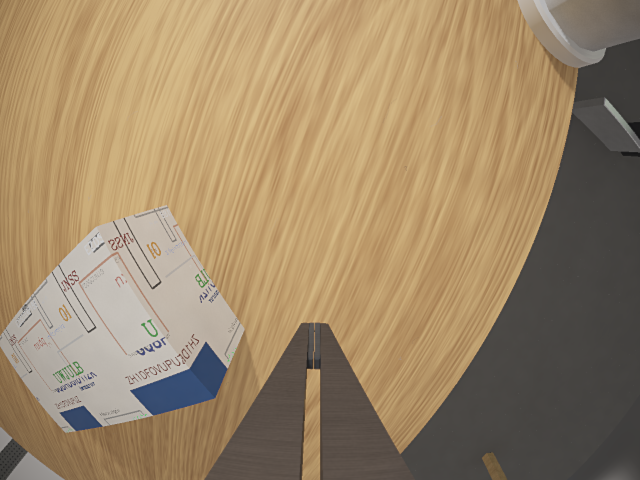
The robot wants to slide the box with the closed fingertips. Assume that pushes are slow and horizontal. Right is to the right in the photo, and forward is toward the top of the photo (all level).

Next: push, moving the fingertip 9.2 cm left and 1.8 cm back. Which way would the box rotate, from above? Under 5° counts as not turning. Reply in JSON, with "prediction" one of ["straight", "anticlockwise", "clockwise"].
{"prediction": "straight"}

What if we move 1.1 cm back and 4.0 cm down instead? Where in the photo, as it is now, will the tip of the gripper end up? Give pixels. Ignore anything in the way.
(315, 307)

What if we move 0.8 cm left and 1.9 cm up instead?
(292, 351)

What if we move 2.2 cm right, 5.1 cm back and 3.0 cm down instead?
(352, 372)

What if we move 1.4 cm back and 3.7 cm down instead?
(315, 316)

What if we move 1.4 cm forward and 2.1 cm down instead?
(314, 279)

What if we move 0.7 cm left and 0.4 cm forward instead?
(297, 318)
